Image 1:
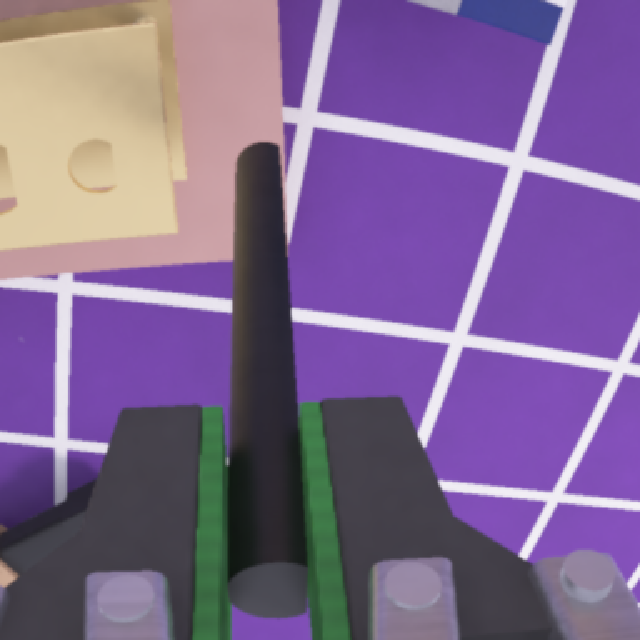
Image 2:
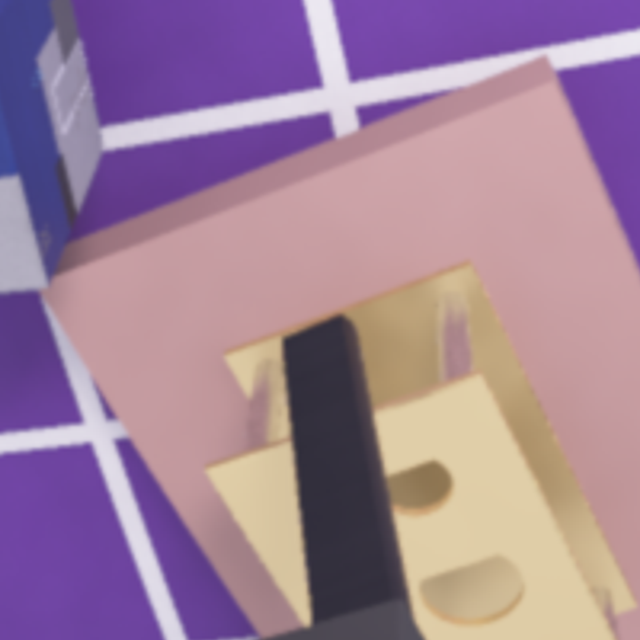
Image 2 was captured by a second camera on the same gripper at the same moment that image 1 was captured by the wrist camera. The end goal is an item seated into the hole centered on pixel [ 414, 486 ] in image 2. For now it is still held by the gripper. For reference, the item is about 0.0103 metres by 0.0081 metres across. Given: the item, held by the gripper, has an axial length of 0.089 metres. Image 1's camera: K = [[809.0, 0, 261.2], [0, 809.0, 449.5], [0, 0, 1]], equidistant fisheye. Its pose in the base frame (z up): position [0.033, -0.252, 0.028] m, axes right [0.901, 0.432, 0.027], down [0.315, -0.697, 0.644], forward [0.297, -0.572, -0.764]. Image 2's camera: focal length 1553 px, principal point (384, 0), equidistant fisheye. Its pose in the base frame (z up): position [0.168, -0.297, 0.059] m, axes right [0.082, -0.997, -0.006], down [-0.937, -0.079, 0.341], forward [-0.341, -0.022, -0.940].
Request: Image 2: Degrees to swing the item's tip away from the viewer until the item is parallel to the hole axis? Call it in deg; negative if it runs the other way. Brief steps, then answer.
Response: If it were straight, the item would be seen about 33° from end-on
It's seen about 31° from end-on
Its back end leans 33 - 31 = 2° toward the viewer, so its tip points away from the viewer
Final answer: -2

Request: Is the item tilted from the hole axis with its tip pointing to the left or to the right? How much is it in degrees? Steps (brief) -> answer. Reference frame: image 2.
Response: Tip at (320, 342)
50 mm back along its center line: (357, 587)
If it were straight, that would be at (300, 600)
The difference has a component of 57.1 px to the right
At about 9.77 px/mm, that's 57.1 / 9.77 = 5.8 mm
Its back end leans asin(5.8 / 50) = 7° that way, so its tip points to the left
Final answer: left, 7 degrees

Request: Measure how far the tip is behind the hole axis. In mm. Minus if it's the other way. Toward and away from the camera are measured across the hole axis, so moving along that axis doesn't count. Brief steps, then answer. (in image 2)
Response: Image 2: tip at (320, 342), hole at (414, 486)
Image 1: tip at (264, 166), hole at (96, 166)
Let g be the gap along the axis, d the offset away from image 2's camera, and s the offset to the right in image 2
s ≈ -13.3 mm
In image 2 it looks -18.9 mm out along the axis: 0.61 g + 0.79 d + 0.04 s = -18.9
In image 1 it looks 27.4 mm across the axis (right is positive): -1.0 d + 0.09 s = 27.4
Solving: g = 6.9 mm, d = -28.6 mm
Final answer: -28.6
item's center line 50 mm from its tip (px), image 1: (269, 340)
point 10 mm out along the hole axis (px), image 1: (88, 185)
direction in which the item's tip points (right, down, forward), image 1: [-0.01, -0.73, 0.68]
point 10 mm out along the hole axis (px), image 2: (415, 530)
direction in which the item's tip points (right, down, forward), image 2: [-0.11, -0.31, 0.94]
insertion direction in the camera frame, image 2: [0.01, -0.34, 0.94]
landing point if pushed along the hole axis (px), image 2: (322, 315)
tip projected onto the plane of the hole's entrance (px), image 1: (262, 154)

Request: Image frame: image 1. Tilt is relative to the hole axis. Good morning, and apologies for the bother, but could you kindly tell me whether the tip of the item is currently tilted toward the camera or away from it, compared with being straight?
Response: Toward

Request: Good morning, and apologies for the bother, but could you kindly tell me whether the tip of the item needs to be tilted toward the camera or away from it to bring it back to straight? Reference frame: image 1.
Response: Away
